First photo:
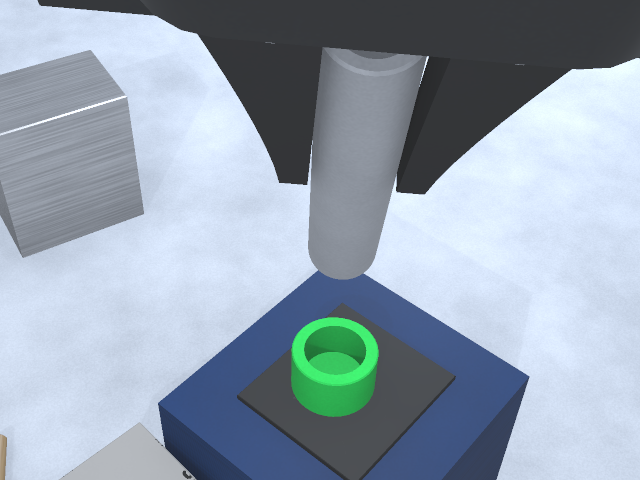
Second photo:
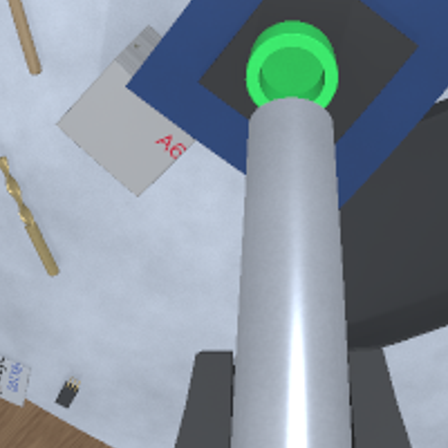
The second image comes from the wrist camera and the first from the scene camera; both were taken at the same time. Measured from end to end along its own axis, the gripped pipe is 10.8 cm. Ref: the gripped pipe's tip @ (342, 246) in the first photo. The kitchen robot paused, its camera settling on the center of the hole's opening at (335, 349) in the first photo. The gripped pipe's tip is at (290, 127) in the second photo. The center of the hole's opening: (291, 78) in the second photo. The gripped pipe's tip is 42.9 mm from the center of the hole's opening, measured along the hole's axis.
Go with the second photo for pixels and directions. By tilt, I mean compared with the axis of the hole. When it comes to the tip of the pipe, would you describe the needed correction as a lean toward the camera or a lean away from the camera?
Away
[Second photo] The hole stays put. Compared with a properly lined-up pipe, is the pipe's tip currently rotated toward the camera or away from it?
The tip is rotated 25° toward the camera.
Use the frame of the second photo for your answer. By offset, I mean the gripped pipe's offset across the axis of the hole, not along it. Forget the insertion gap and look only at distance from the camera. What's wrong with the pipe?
Too close to the camera.
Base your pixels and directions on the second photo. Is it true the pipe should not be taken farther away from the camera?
No
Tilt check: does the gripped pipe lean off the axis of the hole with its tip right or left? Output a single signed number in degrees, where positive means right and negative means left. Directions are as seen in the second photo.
-1
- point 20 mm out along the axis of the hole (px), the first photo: (338, 307)
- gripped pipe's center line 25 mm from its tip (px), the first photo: (347, 213)
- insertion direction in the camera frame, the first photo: [-0.03, 0.71, 0.70]
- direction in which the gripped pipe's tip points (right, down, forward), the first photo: [-0.03, 0.35, 0.94]
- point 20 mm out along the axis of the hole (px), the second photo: (291, 101)
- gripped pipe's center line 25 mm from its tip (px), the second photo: (291, 216)
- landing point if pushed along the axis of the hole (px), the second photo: (292, 71)
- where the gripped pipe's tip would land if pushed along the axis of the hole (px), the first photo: (335, 344)
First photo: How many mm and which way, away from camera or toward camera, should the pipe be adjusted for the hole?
2.1 mm toward the camera.
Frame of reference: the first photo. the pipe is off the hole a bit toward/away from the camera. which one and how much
away, 2.1 mm
